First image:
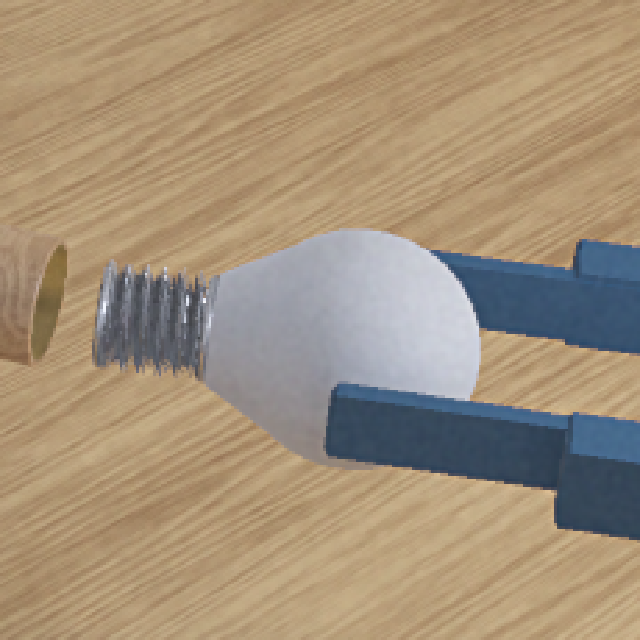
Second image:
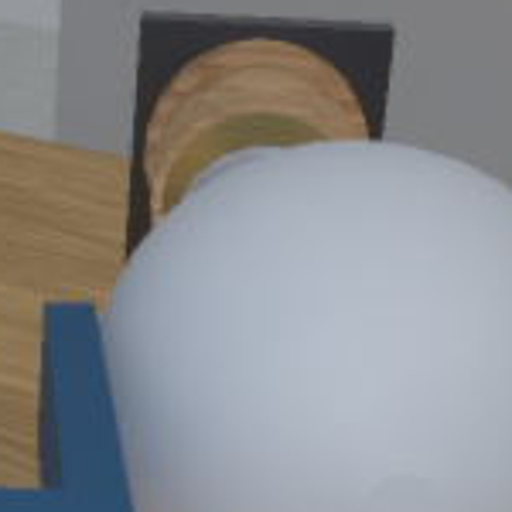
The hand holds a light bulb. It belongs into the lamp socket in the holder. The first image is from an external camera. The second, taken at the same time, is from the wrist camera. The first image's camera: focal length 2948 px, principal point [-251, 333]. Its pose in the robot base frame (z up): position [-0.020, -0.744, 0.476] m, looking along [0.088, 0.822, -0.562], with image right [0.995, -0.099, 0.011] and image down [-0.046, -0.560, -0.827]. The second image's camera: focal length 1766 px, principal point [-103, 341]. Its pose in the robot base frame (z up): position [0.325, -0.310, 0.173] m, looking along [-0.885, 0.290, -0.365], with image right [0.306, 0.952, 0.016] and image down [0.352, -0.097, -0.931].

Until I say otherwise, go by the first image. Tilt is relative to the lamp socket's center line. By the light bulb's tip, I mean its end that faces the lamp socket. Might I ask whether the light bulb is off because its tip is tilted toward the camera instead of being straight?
Yes
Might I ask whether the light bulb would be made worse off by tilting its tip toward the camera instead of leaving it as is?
Yes
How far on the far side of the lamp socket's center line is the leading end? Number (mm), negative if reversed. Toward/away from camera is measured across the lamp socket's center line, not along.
0
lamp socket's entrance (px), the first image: [49, 302]
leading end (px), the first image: [100, 313]
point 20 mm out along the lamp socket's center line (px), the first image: [132, 321]
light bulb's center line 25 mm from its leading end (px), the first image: [208, 328]
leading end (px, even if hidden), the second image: [262, 233]
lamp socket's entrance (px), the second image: [258, 207]
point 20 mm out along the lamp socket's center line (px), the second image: [260, 250]
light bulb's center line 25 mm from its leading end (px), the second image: [293, 294]
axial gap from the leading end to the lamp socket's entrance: 12 mm
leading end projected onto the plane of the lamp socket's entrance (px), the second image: [260, 208]
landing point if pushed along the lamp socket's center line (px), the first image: [49, 302]
